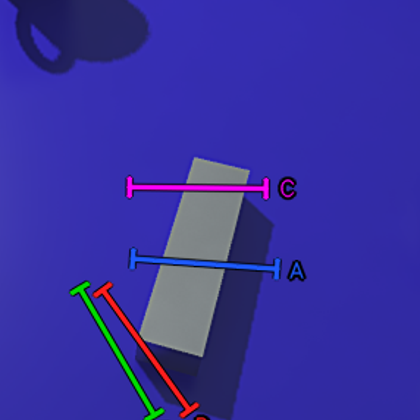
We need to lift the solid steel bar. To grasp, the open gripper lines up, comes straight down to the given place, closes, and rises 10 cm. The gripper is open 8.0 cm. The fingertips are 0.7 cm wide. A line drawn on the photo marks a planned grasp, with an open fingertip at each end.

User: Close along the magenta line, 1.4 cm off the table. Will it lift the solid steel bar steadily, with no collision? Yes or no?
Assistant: No
